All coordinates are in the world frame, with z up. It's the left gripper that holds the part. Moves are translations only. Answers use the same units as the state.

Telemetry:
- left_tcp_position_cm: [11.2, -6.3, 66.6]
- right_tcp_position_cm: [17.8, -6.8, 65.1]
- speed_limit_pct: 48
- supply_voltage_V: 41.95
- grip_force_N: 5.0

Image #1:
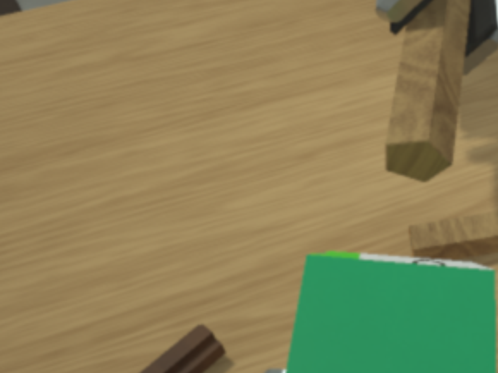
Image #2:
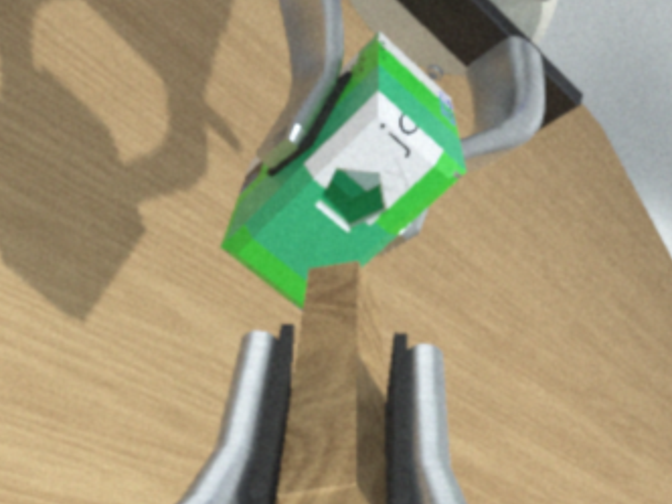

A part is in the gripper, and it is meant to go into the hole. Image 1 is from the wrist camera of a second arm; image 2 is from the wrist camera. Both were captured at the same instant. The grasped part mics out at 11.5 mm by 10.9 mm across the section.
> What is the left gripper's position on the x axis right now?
11.2

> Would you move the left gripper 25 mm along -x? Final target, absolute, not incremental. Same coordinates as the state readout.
[8.7, -6.3, 66.6]
